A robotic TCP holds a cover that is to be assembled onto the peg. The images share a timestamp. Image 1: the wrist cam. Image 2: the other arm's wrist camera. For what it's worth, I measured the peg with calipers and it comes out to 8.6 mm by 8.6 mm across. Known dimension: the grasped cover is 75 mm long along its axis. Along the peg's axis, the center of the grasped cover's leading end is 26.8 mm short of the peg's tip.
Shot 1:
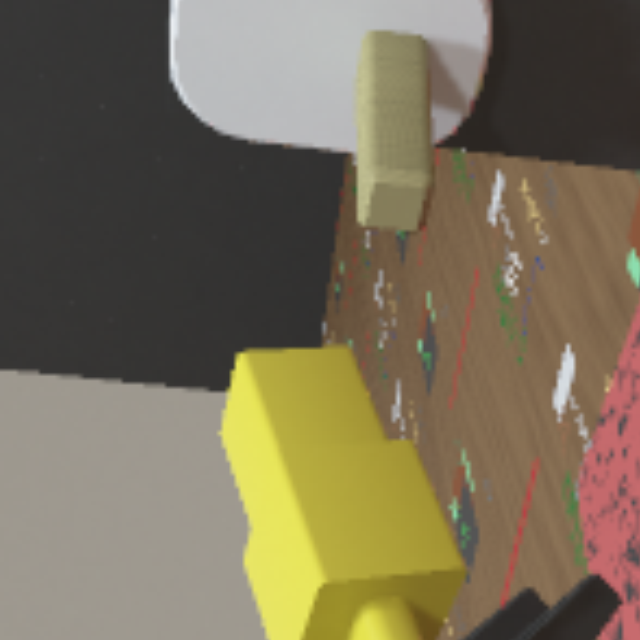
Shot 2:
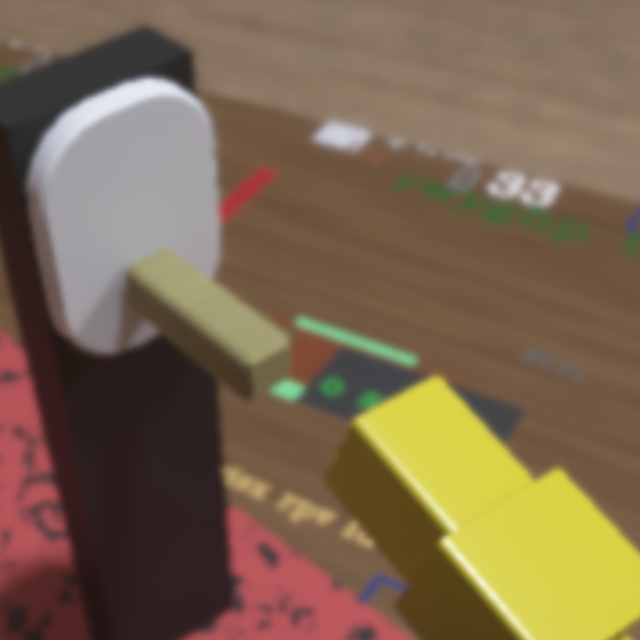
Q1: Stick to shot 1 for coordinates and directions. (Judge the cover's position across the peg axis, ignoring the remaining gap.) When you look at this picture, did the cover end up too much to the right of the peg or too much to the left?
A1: left
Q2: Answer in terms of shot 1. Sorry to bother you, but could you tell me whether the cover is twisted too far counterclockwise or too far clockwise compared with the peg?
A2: Clockwise
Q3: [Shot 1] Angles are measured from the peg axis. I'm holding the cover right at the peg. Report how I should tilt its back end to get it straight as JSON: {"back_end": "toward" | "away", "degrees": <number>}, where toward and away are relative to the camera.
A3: {"back_end": "toward", "degrees": 4}
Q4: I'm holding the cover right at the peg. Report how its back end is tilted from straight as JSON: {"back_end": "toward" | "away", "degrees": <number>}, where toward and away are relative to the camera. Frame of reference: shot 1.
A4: {"back_end": "away", "degrees": 4}
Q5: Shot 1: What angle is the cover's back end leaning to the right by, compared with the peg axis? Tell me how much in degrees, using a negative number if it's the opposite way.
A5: 17
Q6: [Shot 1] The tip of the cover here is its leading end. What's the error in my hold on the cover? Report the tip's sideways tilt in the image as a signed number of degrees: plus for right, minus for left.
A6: -17°
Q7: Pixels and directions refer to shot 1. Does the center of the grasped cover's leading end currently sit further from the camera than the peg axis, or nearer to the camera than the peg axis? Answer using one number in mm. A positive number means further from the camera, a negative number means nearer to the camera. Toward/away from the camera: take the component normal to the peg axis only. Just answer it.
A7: 4
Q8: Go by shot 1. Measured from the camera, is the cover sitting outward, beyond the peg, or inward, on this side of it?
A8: Outward
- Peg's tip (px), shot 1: (395, 207)
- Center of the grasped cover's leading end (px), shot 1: (284, 390)
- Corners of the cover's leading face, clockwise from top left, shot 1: (237, 349), (352, 343), (327, 428), (218, 436)
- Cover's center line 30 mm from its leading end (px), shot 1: (363, 603)
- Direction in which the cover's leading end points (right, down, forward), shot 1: [-0.28, -0.83, 0.49]
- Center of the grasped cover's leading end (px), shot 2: (378, 429)
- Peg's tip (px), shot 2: (270, 372)
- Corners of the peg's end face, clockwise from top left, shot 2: (251, 365), (287, 345), (288, 379), (253, 399)
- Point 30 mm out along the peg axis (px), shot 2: (425, 493)
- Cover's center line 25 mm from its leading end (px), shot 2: (525, 598)
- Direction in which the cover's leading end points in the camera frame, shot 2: [-0.56, -0.74, 0.36]
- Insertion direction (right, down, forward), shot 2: [-0.58, -0.55, 0.60]
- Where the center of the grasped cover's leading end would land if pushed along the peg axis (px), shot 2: (235, 320)
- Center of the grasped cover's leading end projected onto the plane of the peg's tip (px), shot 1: (289, 233)
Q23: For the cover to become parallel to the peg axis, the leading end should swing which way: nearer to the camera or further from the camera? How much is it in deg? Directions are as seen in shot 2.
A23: Further, 13°
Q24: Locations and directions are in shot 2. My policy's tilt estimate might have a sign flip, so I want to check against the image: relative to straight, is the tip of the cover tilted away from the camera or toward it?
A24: The tip is tilted toward the camera.
